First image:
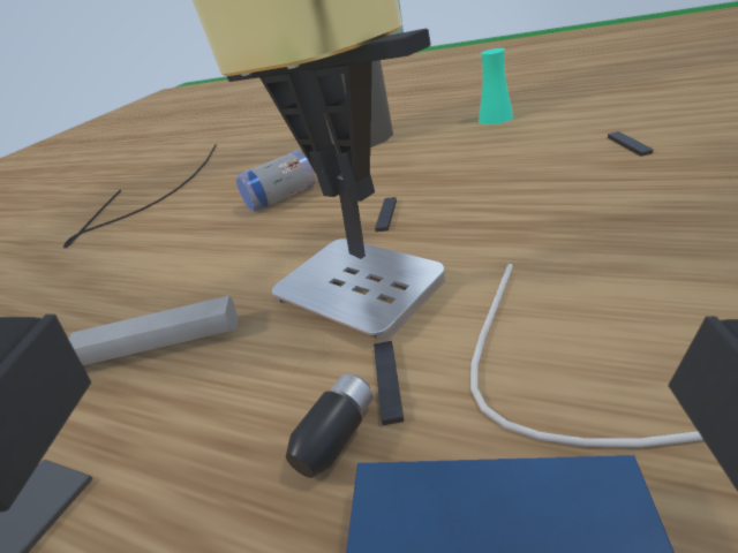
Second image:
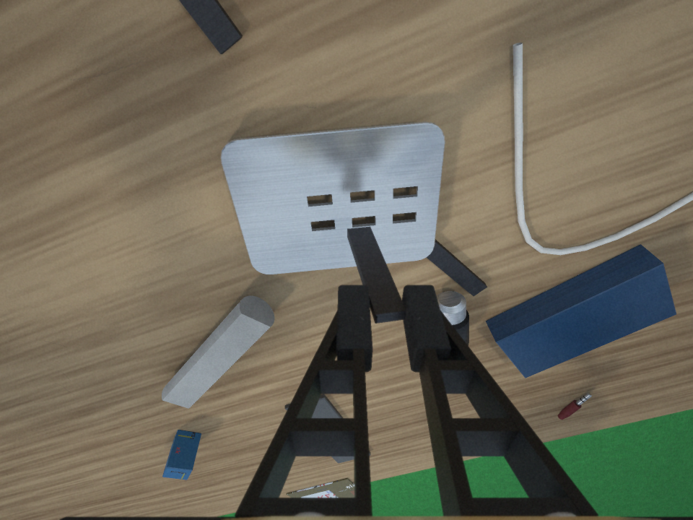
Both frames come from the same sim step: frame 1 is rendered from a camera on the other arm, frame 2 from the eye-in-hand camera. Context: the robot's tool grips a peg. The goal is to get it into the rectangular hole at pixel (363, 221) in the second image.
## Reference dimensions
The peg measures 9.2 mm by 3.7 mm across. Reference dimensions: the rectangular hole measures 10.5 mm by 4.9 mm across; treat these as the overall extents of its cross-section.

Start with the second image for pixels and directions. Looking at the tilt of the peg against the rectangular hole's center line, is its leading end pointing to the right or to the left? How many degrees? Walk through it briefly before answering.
Leading end at (358,230)
30 mm back along its center line: (376,279)
If it were straight, that would be at (366,281)
The difference has a component of 10.0 px to the right
At about 3.04 px/mm, that's 10.0 / 3.04 = 3.3 mm
Its tail end leans asin(3.3 / 30) = 6° that way, so its leading end points to the left
Answer: 6° left
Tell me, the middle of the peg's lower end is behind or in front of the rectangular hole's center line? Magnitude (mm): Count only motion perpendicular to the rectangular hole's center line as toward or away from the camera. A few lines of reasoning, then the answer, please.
The second image: leading end at (358,230), rectangular hole at (363,221)
The first image: leading end at (357,255), rectangular hole at (360,290)
Let g be the gap along the axis, d the offset away from the second image's camera, and s the offset to the right in the second image
s ≈ -2.9 mm
In the second image it looks 3.1 mm out along the axis: 0.54 g + 0.84 d + 0.01 s = 3.1
In the first image it looks 18.9 mm out along the axis: 0.82 g - 0.42 d - 0.39 s = 18.9
Solving: g = 17.7 mm, d = -7.7 mm
Answer: 7.7 mm in front
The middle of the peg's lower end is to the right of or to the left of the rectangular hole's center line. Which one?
left
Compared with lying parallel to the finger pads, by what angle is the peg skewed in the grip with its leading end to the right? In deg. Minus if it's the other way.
-10
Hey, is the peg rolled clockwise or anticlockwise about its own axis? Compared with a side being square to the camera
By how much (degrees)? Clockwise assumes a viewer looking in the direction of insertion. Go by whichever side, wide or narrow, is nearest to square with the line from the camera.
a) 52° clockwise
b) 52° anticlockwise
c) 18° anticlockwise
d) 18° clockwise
d
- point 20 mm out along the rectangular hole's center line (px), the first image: (352,260)
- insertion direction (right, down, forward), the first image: [0.20, 0.81, 0.56]
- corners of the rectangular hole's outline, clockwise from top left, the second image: (351,218), (375,215), (375,225), (352,227)
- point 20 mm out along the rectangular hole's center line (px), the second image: (369,248)
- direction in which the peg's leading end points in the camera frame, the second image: [-0.18, -0.60, 0.78]
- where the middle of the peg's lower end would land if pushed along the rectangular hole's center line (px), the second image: (354,208)
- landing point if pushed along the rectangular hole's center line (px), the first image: (363,281)
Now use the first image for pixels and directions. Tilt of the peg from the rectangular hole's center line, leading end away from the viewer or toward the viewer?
away
